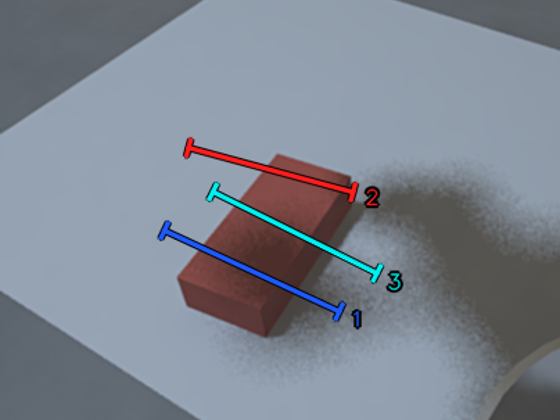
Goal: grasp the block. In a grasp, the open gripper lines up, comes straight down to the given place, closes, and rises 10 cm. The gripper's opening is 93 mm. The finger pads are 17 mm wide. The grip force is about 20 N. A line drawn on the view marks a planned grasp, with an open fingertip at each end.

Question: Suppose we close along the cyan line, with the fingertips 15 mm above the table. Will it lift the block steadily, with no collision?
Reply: Yes.
